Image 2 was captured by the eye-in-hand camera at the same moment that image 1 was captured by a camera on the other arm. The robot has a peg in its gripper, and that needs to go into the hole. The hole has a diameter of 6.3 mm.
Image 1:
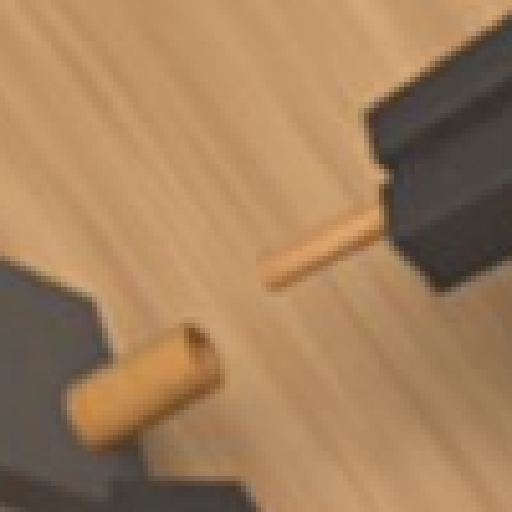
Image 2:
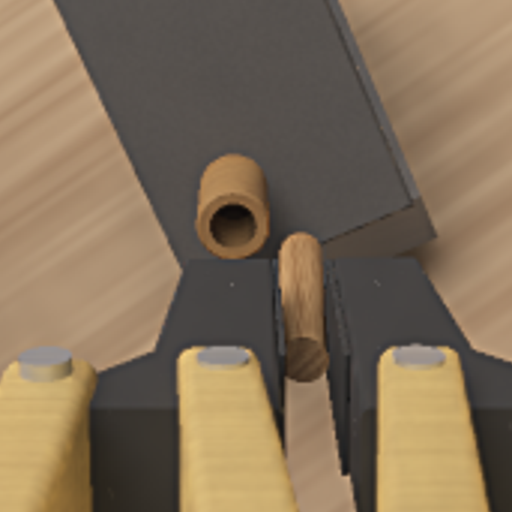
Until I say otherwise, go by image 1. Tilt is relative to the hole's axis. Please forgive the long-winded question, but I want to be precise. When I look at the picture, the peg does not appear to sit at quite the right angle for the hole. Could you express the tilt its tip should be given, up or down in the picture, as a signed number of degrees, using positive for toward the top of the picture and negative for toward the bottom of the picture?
-2.6°
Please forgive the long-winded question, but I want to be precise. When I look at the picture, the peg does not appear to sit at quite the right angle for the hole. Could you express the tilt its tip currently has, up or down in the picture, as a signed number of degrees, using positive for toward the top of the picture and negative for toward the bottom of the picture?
+2.6°
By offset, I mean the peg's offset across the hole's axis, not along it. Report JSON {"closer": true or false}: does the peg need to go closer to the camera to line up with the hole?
{"closer": true}
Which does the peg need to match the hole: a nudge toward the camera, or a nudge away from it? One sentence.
It needs a nudge toward the camera.
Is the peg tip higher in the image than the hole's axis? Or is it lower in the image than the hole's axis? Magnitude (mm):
5.2 mm higher
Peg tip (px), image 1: (266, 273)
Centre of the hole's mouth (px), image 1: (204, 353)
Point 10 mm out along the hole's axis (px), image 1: (268, 318)
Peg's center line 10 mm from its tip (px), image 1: (331, 240)
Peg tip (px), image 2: (301, 252)
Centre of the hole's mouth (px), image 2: (233, 226)
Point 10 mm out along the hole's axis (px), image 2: (232, 249)
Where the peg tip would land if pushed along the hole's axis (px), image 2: (298, 228)
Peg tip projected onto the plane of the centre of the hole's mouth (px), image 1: (202, 310)
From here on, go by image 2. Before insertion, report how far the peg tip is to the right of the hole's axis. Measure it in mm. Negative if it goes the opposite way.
8.6
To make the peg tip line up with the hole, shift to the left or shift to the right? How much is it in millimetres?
8.6 mm left
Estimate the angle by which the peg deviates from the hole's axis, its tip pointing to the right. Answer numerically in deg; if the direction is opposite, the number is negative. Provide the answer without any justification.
1.7
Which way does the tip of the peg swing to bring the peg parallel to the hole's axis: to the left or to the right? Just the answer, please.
Left
